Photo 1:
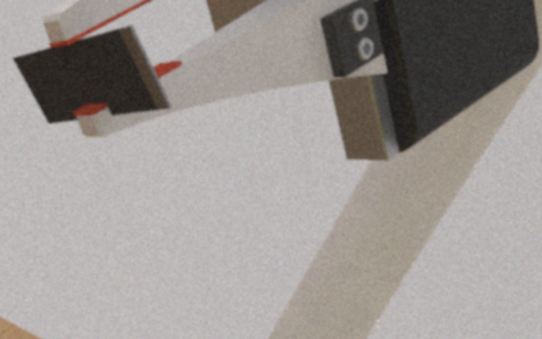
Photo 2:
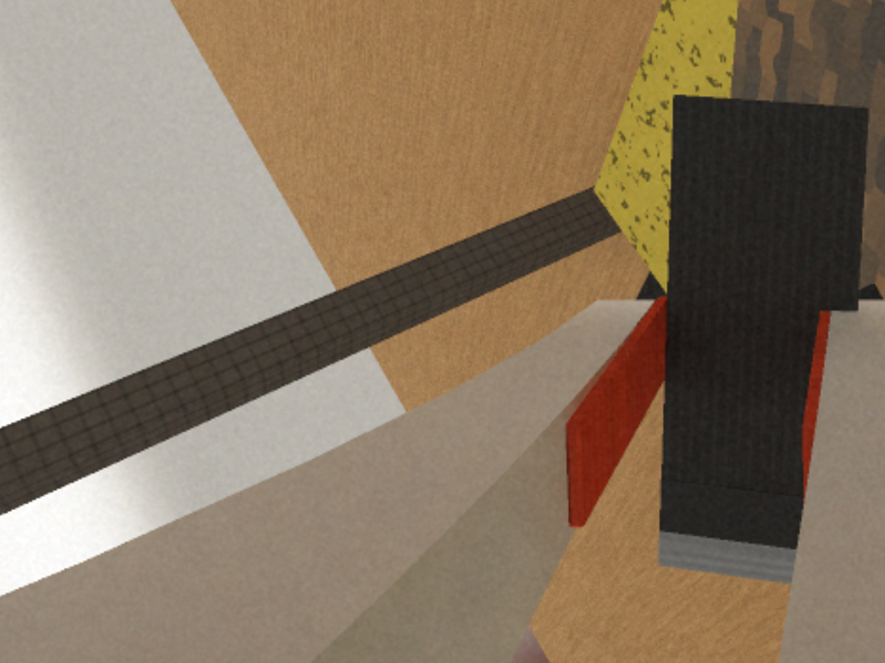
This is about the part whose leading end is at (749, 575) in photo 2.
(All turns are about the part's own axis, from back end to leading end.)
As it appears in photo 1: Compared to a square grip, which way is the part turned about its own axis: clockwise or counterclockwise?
counterclockwise
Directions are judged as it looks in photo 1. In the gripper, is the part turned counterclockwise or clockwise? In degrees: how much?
8° counterclockwise
